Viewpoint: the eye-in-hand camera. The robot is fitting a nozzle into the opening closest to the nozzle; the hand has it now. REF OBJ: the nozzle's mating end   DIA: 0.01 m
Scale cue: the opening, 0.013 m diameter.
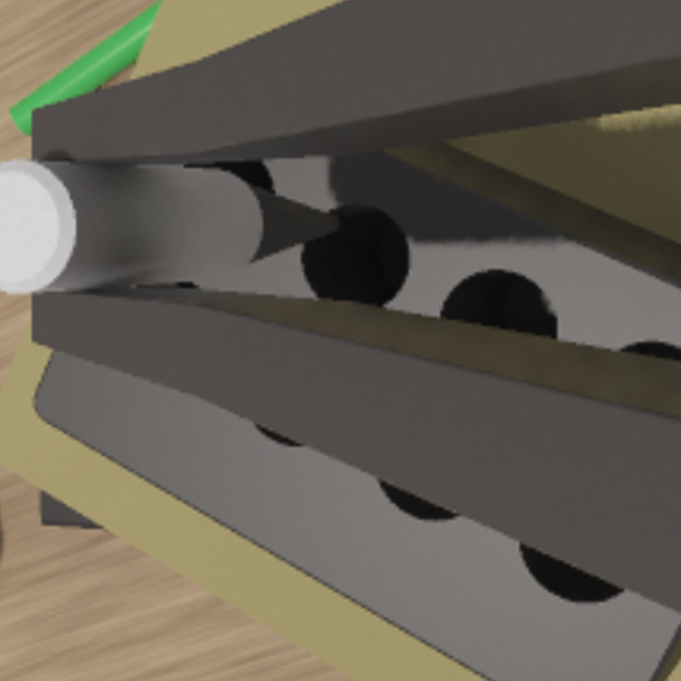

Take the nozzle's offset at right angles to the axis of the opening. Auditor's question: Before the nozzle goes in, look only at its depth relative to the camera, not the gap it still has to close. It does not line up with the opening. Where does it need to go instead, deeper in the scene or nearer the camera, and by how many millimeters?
Nearer the camera, 0.9 mm
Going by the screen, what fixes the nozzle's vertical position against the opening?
Bring it lower
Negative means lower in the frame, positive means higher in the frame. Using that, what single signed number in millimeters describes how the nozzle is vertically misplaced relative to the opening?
+4.3 mm
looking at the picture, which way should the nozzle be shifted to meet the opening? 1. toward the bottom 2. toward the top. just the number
1
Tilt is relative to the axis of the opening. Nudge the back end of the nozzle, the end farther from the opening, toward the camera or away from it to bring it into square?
Toward the camera
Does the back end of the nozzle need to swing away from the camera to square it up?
No
